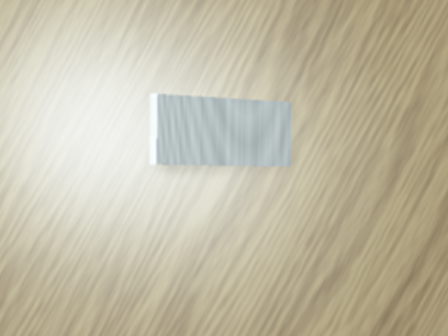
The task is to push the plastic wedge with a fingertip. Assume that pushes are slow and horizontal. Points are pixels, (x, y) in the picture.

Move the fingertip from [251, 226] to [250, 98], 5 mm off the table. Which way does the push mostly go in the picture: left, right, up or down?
up

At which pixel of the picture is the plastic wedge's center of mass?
[203, 132]

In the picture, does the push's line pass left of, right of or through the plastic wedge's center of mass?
Right of it

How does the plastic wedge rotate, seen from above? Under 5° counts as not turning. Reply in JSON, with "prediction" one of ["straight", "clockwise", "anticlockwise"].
{"prediction": "anticlockwise"}
